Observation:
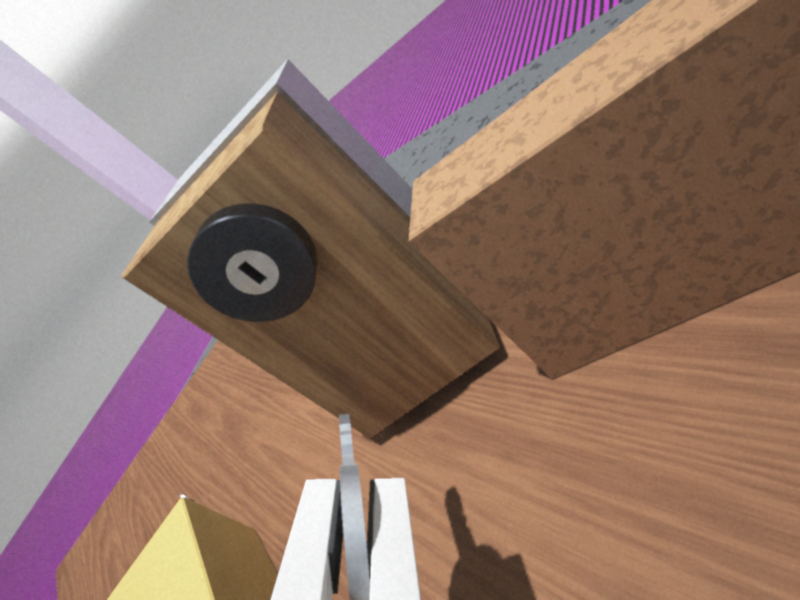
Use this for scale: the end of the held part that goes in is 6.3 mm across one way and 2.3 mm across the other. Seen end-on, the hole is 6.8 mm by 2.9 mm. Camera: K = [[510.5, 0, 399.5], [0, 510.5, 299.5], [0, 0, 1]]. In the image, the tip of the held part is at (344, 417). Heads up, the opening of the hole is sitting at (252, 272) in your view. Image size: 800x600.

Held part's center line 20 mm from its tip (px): (350, 489)
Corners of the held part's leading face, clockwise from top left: (338, 414), (349, 413), (349, 419), (339, 421)
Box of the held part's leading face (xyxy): [338, 413, 349, 421]
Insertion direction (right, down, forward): [-0.10, -0.56, 0.82]
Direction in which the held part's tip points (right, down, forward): [-0.15, -0.51, 0.85]
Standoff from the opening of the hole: 26 mm
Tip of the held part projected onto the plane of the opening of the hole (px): (343, 345)
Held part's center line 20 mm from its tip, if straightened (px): (344, 493)
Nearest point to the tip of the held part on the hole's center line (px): (234, 339)
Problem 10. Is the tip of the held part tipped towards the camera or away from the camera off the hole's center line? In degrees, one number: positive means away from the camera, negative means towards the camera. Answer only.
4
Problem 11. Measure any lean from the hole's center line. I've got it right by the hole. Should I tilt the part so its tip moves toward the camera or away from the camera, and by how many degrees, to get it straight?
Tip toward the camera, 4°
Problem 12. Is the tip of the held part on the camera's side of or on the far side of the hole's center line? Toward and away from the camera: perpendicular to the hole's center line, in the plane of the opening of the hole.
Far side
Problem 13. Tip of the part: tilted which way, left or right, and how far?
3° to the left
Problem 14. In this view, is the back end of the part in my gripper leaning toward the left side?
No
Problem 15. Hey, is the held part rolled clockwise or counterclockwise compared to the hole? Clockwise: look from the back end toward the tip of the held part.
Clockwise
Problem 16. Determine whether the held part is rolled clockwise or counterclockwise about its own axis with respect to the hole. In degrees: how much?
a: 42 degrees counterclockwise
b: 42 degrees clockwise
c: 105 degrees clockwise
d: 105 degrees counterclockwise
b
